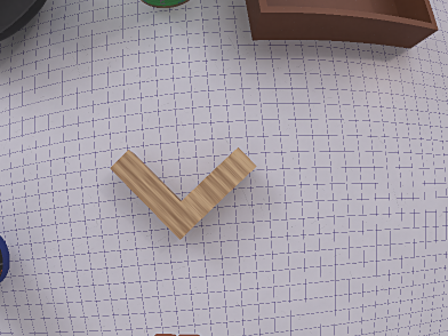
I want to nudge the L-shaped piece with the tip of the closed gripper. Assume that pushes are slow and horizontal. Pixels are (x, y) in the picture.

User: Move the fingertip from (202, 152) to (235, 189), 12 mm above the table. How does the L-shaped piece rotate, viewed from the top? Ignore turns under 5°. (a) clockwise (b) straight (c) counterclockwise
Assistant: a
